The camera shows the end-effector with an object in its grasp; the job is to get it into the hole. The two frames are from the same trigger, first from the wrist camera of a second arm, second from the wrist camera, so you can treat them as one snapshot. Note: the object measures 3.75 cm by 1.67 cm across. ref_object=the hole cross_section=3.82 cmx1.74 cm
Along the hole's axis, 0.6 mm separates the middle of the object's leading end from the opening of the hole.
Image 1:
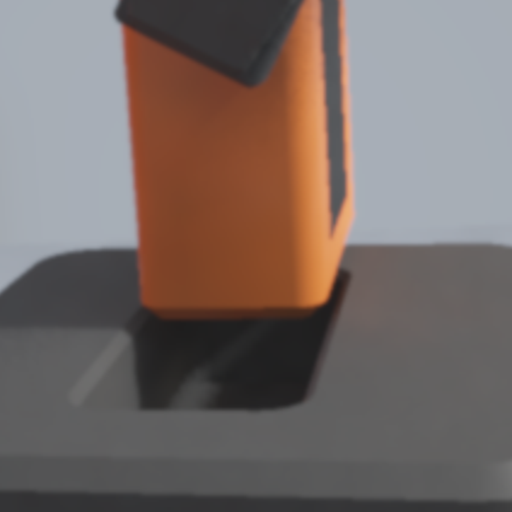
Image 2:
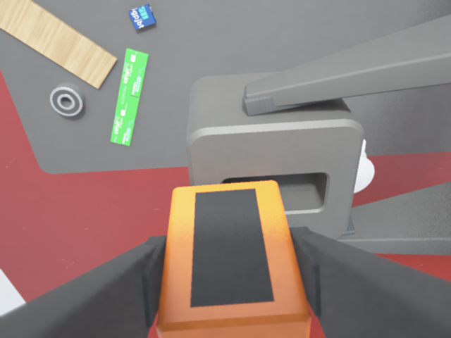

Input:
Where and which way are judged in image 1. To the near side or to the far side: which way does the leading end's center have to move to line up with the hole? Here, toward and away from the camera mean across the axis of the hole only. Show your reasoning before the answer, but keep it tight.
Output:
Image 1: leading end at (260, 266), hole at (228, 326)
Image 2: leading end at (226, 199), hole at (274, 195)
Let g be the gap along the axis, d the offset away from image 1's camera, and s the offset to the right in image 1
s ≈ 3.4 mm
In image 1 it looks 5.9 mm out along the axis: 0.95 g + 0.3 d = 5.9
In image 2 it looks -17.5 mm across the axis (right is positive): -1.0 d + 0.01 s = -17.5
Solving: g = 0.7 mm, d = 17.5 mm
=> Near side

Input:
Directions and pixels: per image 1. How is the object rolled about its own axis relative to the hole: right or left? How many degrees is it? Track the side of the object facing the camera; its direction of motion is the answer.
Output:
Right, 1°

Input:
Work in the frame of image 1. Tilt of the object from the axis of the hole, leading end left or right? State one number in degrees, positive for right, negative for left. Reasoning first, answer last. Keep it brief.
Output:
Leading end at (260, 266)
10 mm back along its center line: (254, 170)
If it were straight, that would be at (254, 170)
The difference has a component of 0.0 px left
At about 9.97 px/mm, that's 0.0 / 9.97 = 0.0 mm
Its tail end leans asin(0.0 / 10) = 0° that way
=> 0
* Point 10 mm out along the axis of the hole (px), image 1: (221, 216)
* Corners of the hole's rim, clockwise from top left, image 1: (179, 269), (346, 268), (297, 407), (69, 405)
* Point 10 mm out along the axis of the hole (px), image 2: (278, 213)
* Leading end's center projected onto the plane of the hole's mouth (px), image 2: (226, 198)
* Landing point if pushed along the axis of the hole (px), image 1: (260, 272)
